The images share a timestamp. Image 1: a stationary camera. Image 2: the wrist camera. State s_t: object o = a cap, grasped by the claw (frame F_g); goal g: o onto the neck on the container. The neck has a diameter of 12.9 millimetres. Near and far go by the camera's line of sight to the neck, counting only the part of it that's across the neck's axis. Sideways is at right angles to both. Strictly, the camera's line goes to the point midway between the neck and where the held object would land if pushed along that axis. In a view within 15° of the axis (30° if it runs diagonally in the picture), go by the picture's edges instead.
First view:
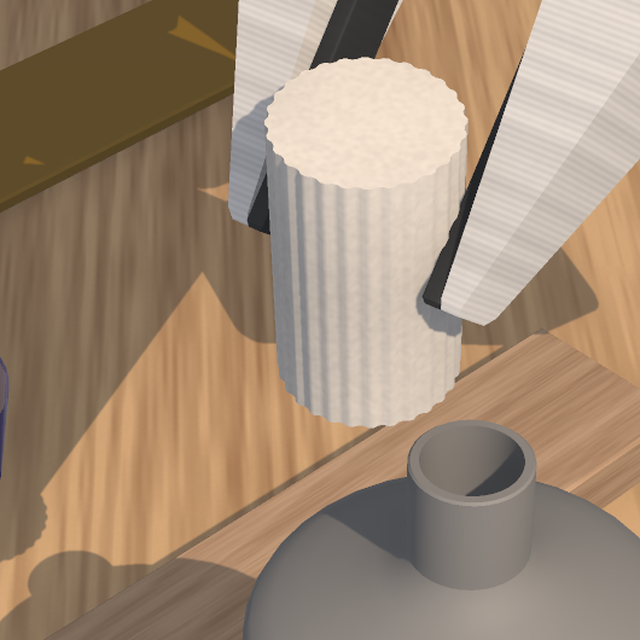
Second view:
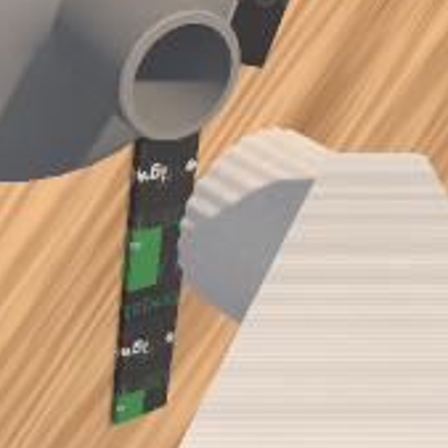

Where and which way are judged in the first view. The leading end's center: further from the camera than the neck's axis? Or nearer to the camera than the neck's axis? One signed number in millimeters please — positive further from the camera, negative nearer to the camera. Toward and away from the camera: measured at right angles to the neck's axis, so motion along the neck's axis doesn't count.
6.0
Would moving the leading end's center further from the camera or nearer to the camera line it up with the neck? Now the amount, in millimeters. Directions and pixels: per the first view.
Nearer, 6.0 mm
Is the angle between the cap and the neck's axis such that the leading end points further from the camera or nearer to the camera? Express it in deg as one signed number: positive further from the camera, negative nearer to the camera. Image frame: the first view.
7
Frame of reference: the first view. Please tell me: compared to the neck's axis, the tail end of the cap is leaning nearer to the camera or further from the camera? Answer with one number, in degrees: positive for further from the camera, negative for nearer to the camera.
-7
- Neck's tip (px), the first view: [472, 460]
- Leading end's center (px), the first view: [369, 359]
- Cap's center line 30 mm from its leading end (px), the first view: [366, 130]
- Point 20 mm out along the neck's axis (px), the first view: [478, 301]
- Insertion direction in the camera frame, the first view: [-0.05, 0.78, 0.63]
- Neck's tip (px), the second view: [183, 78]
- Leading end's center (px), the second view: [252, 217]
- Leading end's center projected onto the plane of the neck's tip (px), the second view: [205, 178]
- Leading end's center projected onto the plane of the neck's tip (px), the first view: [369, 419]
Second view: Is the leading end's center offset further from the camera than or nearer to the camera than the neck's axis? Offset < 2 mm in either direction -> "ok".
Further
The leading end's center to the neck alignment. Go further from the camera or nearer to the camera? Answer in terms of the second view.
Nearer
